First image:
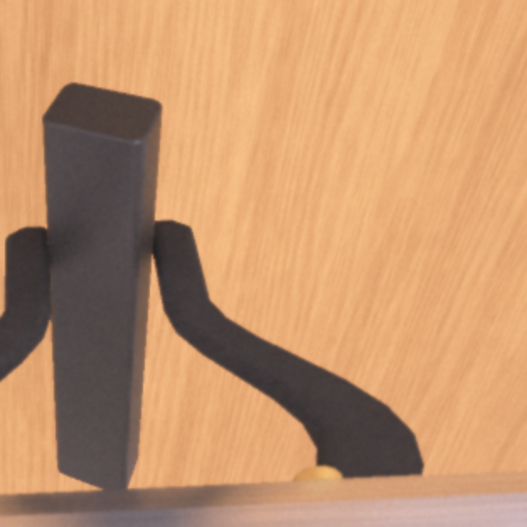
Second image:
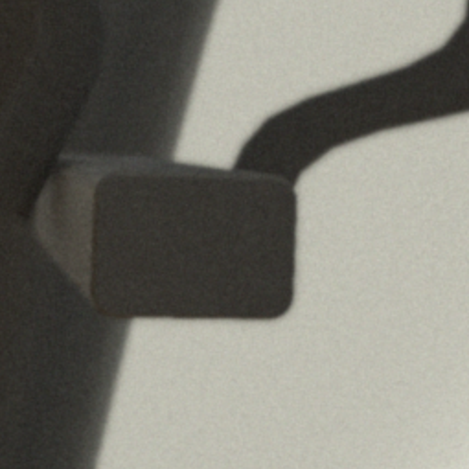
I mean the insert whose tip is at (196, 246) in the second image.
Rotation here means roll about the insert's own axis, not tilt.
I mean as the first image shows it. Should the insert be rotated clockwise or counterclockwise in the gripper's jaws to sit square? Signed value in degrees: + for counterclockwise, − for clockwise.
24
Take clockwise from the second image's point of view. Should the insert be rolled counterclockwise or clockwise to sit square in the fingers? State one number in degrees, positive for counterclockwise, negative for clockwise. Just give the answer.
-24
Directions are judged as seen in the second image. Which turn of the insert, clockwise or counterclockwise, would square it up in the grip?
Clockwise
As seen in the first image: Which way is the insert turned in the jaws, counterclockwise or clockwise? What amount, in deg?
Clockwise, 24 degrees
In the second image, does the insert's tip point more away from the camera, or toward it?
Toward
